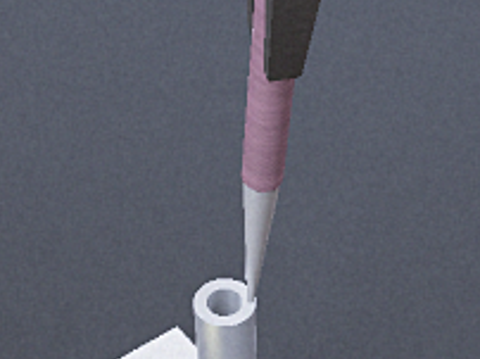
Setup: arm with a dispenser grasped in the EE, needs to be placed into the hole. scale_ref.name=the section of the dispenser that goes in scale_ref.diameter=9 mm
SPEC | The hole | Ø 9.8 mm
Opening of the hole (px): (224, 302)
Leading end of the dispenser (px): (250, 300)
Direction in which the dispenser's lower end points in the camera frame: [-0.09, 0.45, 0.89]
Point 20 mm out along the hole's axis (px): (222, 250)
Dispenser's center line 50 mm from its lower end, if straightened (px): (247, 159)
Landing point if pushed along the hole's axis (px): (250, 307)

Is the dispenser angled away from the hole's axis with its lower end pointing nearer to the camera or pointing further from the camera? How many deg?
Further, 7 deg

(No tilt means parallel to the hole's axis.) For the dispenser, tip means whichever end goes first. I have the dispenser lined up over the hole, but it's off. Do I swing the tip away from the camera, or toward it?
Toward the camera.

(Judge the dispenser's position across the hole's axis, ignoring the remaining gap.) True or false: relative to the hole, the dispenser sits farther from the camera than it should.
False

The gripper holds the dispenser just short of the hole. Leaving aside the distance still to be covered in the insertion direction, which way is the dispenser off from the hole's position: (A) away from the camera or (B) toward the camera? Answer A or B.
B
